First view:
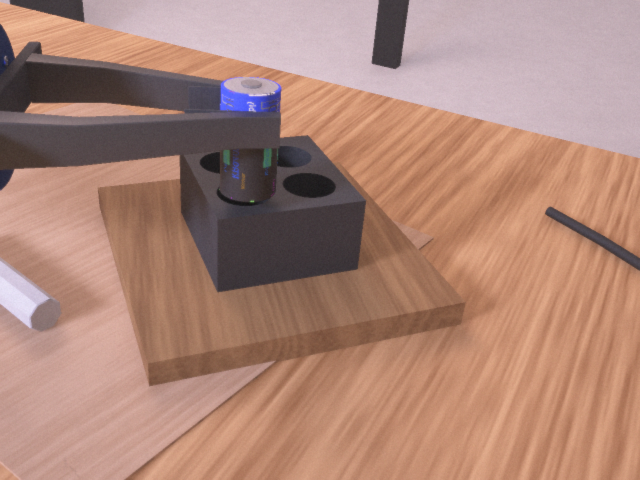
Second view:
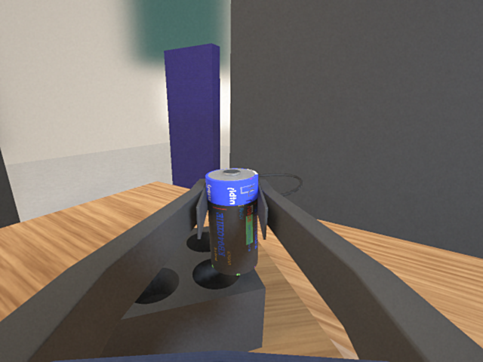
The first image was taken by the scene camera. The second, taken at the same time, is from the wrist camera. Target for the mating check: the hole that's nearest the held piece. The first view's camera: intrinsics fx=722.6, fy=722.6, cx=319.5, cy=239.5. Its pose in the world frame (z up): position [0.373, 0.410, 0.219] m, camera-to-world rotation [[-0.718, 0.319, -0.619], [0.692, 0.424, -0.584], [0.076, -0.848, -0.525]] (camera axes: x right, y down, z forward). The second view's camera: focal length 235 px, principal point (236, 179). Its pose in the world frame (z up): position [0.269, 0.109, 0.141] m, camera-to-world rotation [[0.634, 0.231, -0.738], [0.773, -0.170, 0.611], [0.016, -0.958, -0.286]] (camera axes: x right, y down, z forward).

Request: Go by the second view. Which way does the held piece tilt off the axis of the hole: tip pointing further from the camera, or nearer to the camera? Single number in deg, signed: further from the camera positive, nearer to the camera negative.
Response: 0

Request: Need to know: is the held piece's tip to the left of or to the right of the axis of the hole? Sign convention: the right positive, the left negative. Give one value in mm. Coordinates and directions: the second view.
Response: 10.2

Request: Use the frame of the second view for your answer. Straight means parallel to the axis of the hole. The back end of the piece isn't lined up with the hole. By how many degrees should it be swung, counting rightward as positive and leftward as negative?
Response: +3°

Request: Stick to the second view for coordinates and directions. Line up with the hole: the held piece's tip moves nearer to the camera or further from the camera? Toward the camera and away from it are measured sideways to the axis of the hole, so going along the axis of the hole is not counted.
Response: nearer

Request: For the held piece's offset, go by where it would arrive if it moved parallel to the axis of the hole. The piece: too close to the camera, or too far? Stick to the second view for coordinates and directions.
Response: Too far

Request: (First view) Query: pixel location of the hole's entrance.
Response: (244, 192)

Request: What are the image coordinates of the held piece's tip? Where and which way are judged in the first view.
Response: (247, 190)

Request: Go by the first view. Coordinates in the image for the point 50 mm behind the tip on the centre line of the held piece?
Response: (251, 85)

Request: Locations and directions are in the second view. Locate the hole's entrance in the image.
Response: (216, 272)

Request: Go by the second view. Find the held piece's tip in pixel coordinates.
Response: (234, 260)

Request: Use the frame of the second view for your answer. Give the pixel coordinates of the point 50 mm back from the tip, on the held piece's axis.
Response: (231, 173)

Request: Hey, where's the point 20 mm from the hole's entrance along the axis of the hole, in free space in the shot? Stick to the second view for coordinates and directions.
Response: (216, 240)

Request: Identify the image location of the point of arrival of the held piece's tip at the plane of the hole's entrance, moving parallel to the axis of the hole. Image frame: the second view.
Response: (234, 270)

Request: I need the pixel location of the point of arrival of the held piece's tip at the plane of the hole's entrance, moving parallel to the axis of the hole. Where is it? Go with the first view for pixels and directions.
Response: (247, 202)

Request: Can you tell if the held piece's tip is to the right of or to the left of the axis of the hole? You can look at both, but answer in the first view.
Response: right

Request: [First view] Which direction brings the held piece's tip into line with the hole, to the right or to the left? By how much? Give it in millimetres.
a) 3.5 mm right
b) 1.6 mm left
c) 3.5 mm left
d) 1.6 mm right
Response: b
